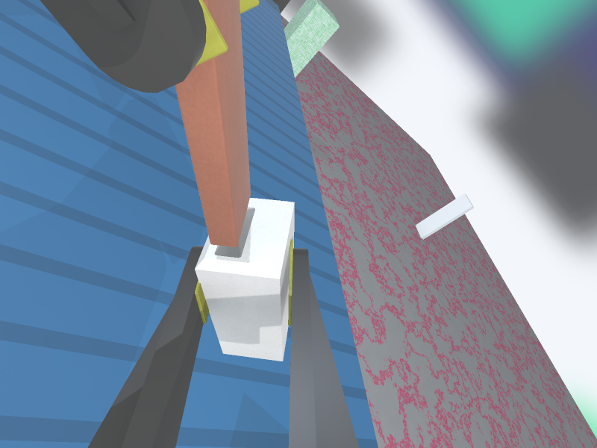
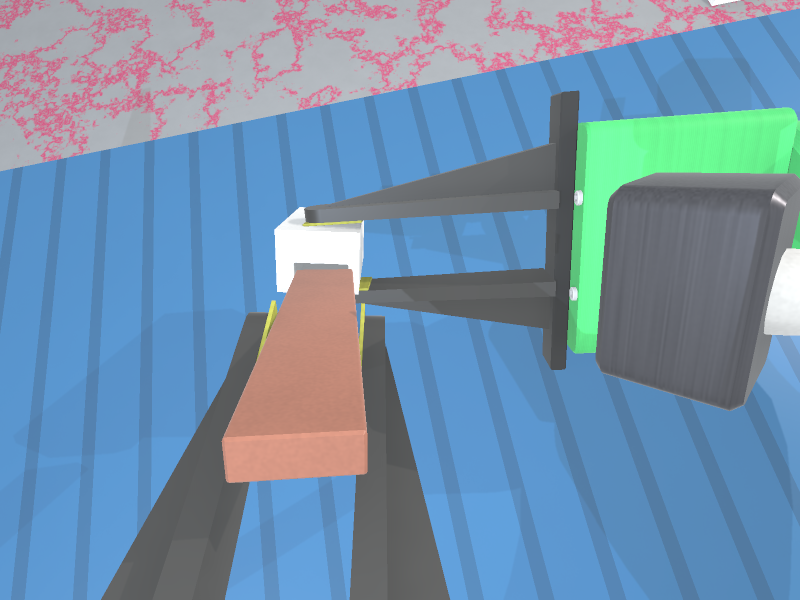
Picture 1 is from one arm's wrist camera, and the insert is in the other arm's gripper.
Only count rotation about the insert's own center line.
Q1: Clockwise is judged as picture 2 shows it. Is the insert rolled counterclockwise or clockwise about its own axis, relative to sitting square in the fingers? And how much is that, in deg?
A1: Counterclockwise, 2°
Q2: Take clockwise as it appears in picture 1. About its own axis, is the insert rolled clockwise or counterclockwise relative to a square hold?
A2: Counterclockwise
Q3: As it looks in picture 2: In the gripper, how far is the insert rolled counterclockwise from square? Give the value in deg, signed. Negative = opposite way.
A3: +2
